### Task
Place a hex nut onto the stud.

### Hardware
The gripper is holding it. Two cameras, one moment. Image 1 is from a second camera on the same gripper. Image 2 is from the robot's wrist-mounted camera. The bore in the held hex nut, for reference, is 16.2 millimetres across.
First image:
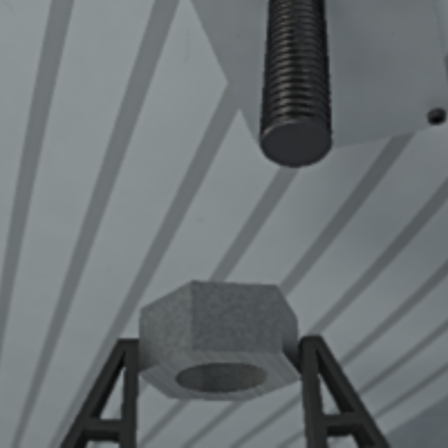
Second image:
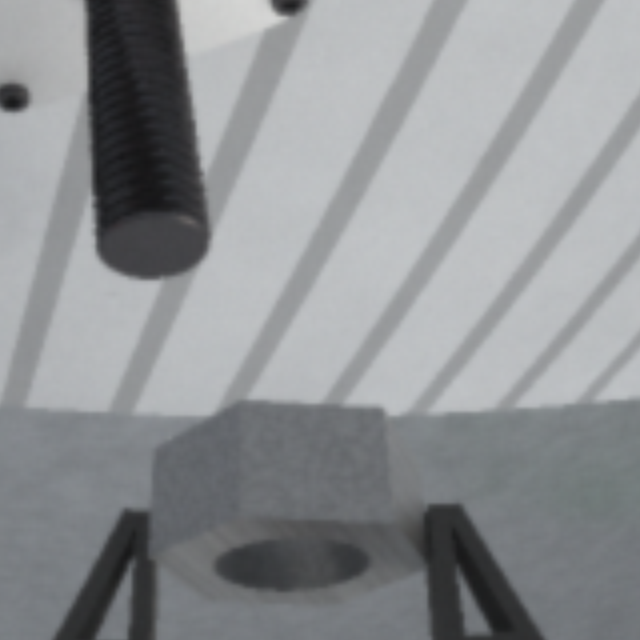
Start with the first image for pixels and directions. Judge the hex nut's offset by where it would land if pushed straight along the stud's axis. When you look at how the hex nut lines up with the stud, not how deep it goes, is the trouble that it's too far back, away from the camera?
Yes
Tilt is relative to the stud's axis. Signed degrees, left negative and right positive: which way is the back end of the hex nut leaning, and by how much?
+7.4°
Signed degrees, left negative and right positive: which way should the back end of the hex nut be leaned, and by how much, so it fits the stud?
-7.4°
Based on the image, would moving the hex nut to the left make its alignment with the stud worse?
Yes
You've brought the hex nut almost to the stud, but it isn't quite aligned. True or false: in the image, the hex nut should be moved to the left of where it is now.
False
